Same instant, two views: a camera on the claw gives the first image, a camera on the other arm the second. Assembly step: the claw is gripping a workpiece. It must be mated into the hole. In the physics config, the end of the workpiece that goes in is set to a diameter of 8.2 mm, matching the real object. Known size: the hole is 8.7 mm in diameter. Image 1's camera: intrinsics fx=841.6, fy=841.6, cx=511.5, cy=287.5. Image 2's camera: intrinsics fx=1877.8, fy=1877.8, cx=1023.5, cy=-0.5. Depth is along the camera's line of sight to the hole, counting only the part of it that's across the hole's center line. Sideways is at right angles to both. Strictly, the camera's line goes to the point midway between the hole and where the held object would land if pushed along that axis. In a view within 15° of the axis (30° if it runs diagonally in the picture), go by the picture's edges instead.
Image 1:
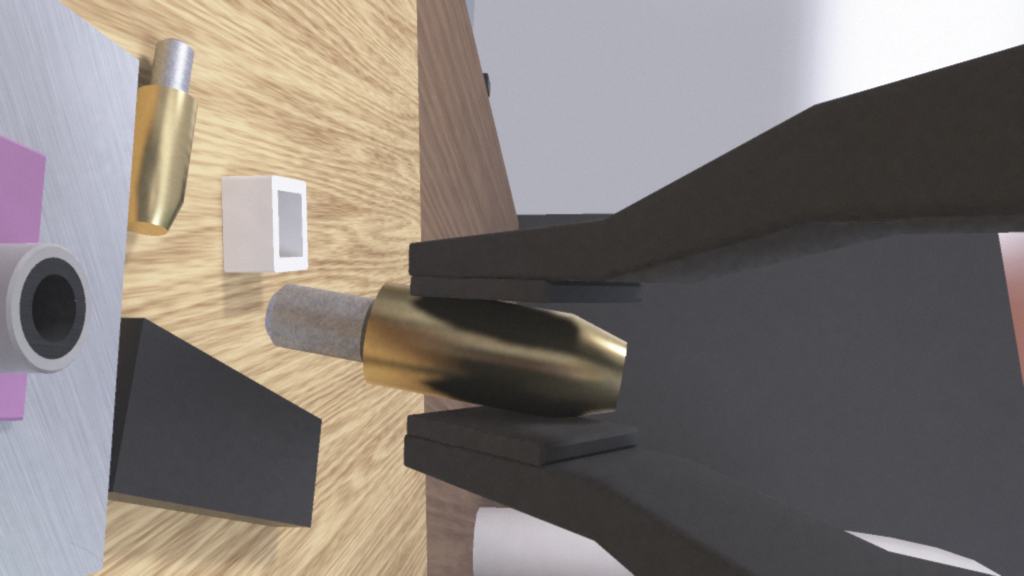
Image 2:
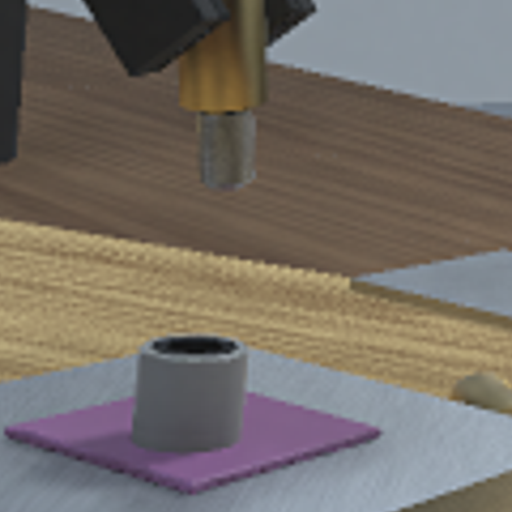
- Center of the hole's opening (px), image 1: (54, 308)
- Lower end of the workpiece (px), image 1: (274, 313)
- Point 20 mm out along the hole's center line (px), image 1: (205, 307)
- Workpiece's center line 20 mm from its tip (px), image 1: (426, 341)
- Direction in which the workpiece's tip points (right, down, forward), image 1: [-0.98, -0.17, 0.11]
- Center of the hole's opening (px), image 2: (194, 346)
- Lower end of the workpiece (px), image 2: (227, 184)
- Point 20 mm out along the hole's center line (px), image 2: (205, 224)
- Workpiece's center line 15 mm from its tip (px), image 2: (223, 94)
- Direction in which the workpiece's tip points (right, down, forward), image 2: [-0.05, 0.97, 0.22]
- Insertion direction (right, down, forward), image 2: [-0.11, 0.99, 0.05]
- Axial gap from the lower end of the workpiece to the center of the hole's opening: 27.2 mm
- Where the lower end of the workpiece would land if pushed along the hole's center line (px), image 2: (212, 352)
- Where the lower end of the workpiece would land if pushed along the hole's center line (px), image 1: (74, 313)
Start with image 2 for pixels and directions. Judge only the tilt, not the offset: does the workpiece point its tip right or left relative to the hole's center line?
Right
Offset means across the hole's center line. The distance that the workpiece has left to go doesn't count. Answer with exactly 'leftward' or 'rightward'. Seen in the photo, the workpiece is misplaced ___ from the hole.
rightward
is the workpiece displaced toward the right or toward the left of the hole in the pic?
toward the right
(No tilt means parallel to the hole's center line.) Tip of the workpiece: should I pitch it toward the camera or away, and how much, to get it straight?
Toward, 8°
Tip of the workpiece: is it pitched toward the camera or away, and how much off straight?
Away, 8°
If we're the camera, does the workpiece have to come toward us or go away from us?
away from us
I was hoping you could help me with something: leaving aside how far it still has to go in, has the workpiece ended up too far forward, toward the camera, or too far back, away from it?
forward
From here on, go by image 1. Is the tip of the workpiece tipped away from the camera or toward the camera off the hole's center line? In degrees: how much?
0°
